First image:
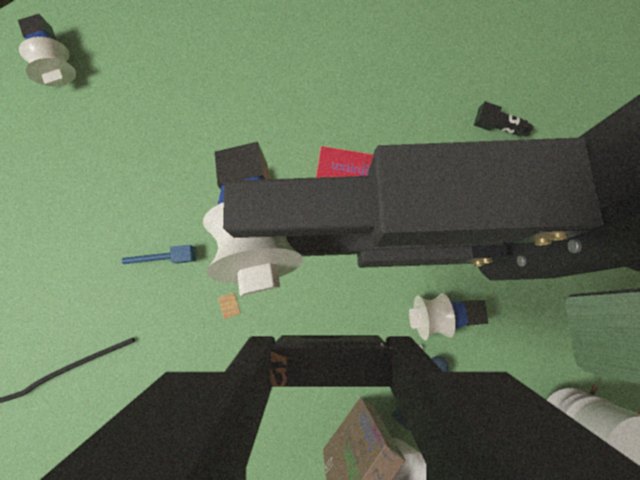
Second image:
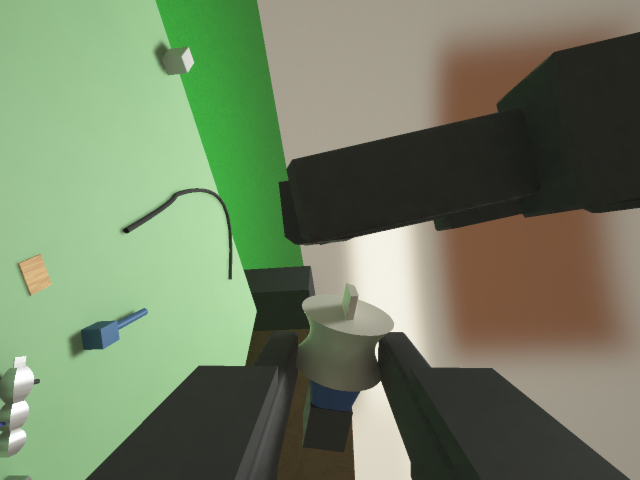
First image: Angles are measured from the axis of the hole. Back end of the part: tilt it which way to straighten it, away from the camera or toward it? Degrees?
Toward the camera, 19°

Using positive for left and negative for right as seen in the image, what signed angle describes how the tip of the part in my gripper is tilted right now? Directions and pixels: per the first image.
-10°

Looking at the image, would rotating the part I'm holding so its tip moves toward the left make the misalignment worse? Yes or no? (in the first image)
No

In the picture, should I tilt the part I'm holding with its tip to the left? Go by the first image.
Yes

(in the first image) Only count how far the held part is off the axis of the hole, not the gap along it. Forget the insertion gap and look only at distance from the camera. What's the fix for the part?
Move it away from the camera.

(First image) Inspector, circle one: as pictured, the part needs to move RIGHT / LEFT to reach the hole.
Right

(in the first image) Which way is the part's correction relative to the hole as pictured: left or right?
Right
